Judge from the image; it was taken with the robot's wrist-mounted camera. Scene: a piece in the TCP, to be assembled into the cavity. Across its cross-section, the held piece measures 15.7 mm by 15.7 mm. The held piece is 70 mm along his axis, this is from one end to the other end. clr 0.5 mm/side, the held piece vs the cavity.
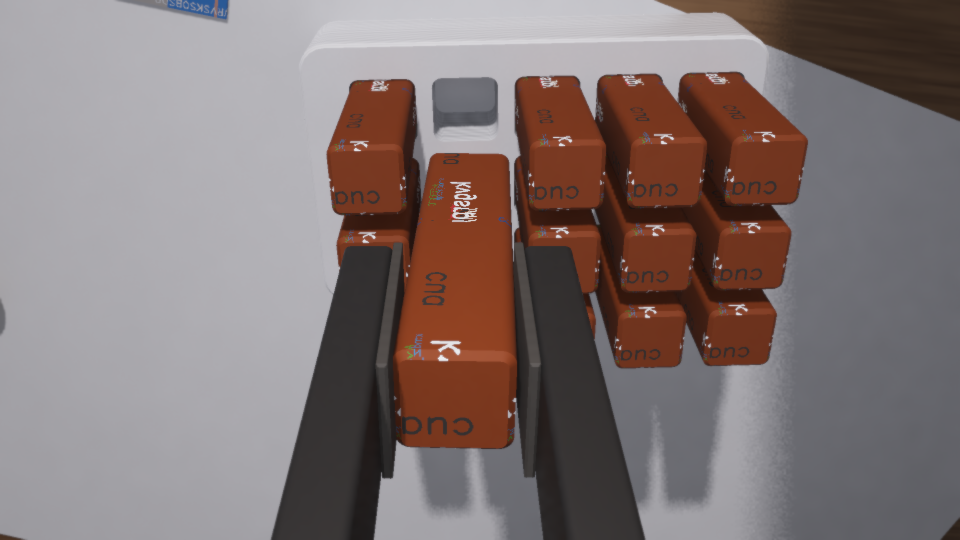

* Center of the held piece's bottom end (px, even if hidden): (469, 188)
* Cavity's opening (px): (465, 109)
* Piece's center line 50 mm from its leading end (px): (460, 322)
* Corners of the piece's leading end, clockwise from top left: (434, 155), (504, 156), (502, 220), (435, 219)
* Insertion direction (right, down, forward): [-0.02, -0.48, 0.88]
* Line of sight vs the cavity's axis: 18°
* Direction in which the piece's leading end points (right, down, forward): [0.02, -0.48, 0.88]
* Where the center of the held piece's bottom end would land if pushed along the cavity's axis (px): (466, 106)
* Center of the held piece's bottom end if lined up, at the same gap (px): (467, 192)
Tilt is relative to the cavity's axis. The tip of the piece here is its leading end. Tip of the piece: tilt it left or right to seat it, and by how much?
Left by 2°
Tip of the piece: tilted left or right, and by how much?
Right by 2°
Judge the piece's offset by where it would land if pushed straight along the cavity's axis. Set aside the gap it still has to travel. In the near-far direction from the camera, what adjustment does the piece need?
Move it farther from the camera.
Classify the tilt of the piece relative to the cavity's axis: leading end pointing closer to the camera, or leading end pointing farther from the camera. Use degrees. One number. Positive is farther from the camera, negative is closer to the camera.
0
